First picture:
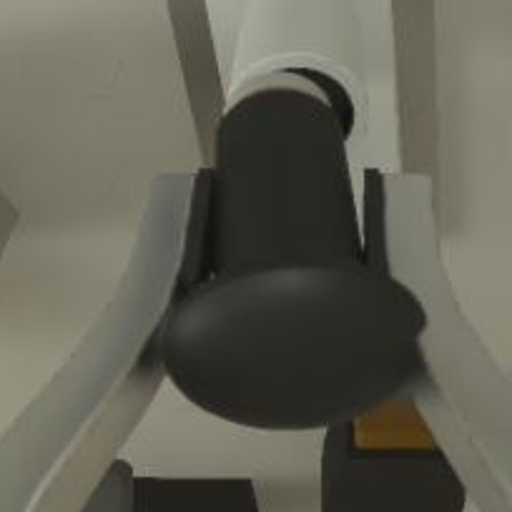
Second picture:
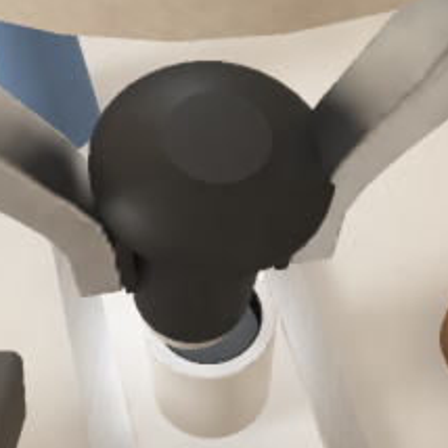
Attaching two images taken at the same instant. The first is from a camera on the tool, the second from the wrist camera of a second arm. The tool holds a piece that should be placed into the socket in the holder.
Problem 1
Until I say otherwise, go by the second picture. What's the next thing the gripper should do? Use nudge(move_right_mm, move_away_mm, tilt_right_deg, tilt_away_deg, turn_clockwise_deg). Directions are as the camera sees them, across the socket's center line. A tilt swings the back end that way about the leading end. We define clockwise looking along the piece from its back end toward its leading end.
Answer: nudge(3.6, -1.5, -6, 4, 0)
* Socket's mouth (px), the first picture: (297, 116)
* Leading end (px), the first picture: (277, 113)
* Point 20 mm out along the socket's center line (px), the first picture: (294, 186)
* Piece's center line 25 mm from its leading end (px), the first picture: (285, 216)
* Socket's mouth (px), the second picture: (208, 314)
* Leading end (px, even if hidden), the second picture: (188, 303)
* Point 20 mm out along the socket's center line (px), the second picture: (207, 260)
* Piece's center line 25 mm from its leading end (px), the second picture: (199, 242)
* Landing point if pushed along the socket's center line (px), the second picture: (189, 307)
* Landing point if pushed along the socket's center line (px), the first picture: (277, 108)
